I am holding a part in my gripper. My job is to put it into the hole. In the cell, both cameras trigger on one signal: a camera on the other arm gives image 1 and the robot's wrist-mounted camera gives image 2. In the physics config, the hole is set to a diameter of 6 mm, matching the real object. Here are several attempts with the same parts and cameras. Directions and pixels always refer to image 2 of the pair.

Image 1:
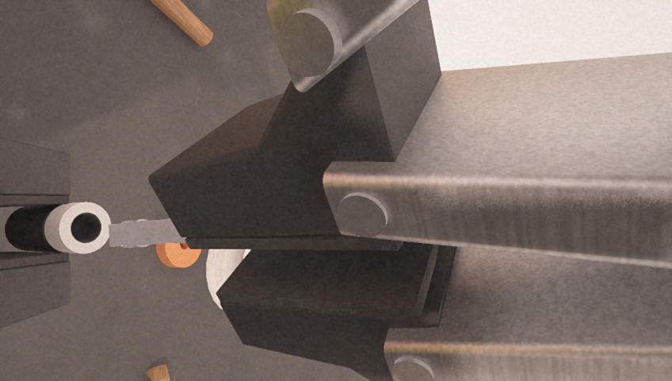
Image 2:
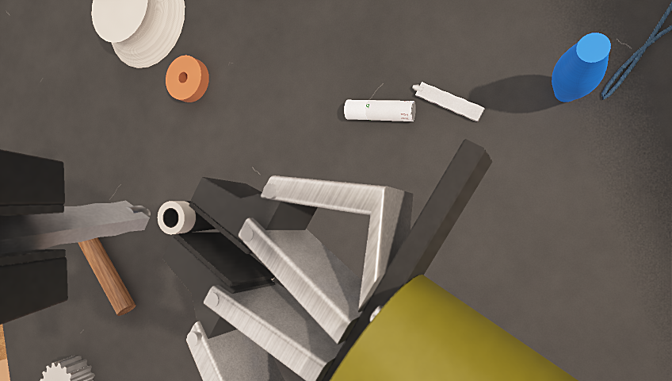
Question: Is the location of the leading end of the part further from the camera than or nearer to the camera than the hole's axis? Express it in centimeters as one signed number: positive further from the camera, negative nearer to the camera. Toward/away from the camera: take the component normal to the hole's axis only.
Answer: -0.01

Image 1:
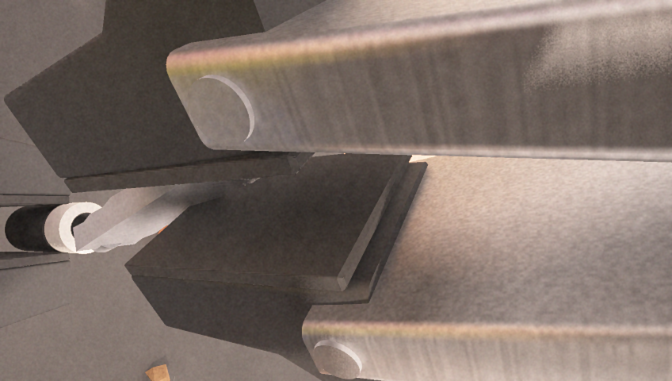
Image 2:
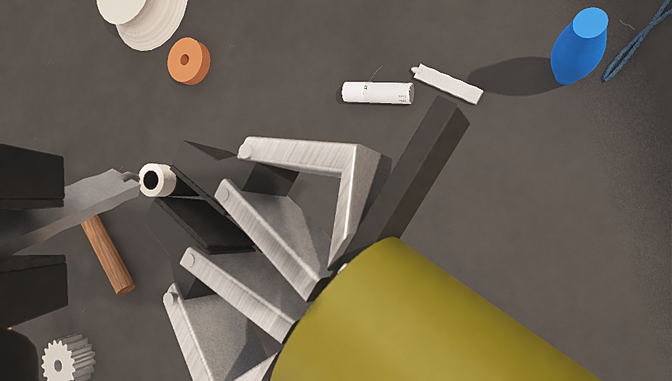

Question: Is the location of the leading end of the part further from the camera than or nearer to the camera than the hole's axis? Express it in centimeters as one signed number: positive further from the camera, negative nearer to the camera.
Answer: -0.45

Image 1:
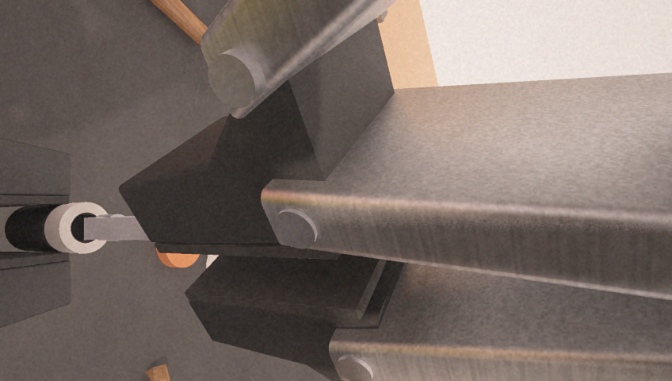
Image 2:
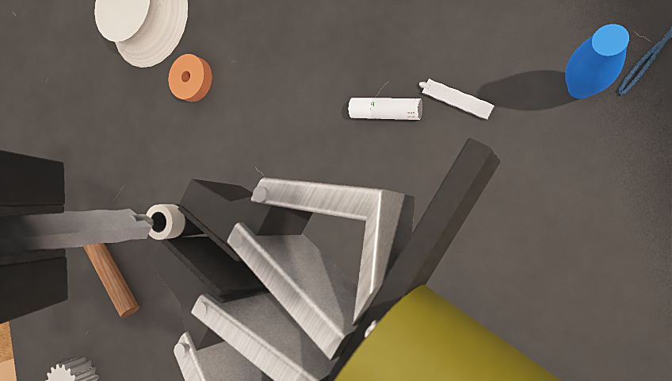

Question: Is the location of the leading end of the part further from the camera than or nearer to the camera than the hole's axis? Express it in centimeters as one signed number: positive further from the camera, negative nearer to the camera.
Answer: 0.00
